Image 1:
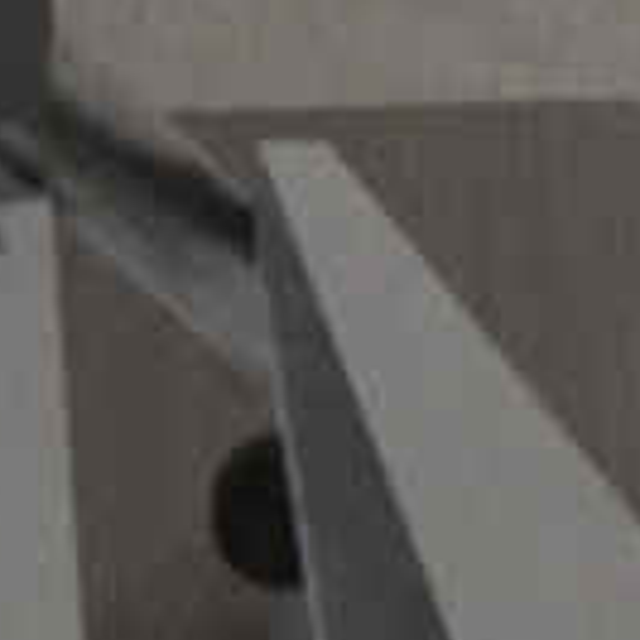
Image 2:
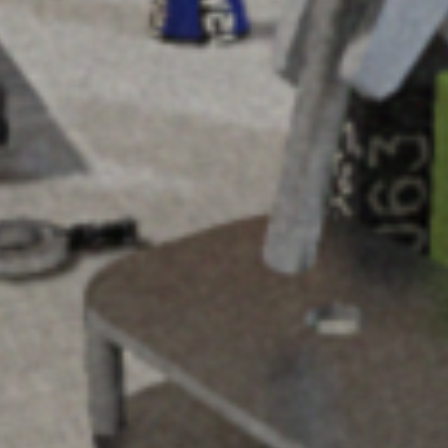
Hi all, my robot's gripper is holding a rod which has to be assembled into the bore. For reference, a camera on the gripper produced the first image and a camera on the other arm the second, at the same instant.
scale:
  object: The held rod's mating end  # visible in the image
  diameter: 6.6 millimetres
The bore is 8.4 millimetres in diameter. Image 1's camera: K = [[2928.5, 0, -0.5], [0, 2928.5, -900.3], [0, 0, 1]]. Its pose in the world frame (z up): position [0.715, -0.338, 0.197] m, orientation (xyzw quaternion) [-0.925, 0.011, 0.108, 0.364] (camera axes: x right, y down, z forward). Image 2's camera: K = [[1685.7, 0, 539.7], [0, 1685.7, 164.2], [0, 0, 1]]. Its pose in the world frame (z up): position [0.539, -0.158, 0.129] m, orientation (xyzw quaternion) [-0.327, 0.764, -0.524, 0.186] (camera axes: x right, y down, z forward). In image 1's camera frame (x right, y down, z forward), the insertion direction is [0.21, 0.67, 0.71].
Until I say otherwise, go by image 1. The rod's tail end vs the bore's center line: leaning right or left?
left
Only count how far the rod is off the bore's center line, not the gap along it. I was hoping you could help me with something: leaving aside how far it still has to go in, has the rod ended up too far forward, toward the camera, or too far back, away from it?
back
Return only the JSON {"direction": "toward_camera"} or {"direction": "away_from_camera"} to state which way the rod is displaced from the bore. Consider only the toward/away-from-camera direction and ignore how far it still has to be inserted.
{"direction": "away_from_camera"}
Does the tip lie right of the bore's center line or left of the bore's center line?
right
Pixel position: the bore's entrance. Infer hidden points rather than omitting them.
[282, 509]
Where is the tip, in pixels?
[379, 403]
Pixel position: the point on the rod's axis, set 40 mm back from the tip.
[65, 122]
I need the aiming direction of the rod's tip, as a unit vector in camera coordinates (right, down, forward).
[0.44, 0.61, 0.66]
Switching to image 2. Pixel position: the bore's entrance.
[336, 318]
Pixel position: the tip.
[288, 258]
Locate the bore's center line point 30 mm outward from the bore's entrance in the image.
[339, 104]
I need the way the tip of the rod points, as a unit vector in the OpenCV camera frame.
[-0.25, 0.82, 0.51]
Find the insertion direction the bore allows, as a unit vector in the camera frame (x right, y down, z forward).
[-0.06, 0.92, 0.38]
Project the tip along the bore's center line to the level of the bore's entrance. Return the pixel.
[287, 308]
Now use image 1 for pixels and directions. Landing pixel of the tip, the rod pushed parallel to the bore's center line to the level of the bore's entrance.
[394, 450]
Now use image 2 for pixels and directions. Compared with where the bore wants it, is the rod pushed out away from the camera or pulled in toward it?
Pushed out
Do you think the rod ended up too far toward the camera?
No
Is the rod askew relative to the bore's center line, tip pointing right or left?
left
